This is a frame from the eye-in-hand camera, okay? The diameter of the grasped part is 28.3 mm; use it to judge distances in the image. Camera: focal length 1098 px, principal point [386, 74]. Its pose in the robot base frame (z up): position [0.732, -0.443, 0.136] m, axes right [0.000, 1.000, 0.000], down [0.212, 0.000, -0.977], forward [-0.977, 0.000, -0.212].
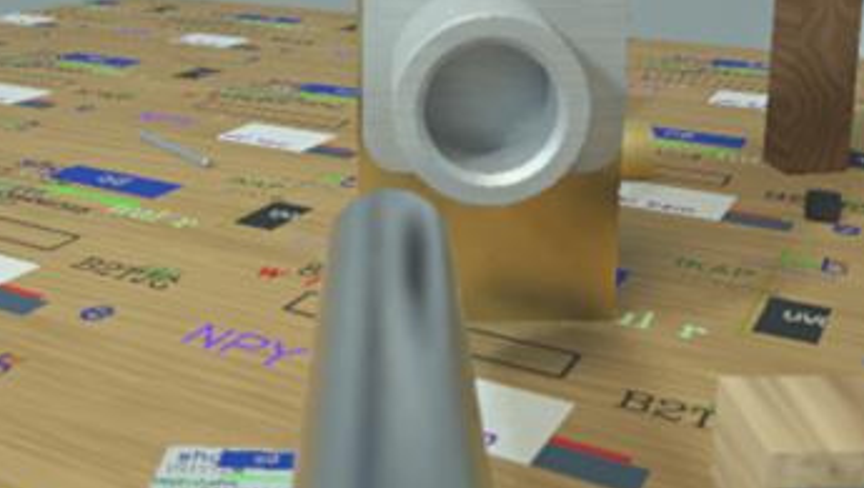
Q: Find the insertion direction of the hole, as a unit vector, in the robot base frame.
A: [-1.00, 0.00, 0.00]
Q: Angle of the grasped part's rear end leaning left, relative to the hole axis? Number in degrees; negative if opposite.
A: -0.1
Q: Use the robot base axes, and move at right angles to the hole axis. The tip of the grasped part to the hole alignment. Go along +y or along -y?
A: +y
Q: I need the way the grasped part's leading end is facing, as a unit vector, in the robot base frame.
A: [-1.00, 0.00, 0.00]
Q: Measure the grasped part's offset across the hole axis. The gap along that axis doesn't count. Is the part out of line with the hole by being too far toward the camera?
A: No
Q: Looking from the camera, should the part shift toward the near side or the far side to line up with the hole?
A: Near side
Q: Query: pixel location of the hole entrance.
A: [491, 112]
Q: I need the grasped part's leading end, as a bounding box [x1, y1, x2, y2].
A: [326, 189, 452, 308]
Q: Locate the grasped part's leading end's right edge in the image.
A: [451, 240]
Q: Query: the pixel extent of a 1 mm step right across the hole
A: 4.4
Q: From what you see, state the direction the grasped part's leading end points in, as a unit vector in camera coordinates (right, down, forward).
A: [0.00, -0.21, 0.98]
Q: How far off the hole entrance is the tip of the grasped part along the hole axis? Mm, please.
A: 9.3 mm
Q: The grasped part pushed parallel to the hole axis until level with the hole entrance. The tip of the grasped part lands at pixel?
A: [389, 234]
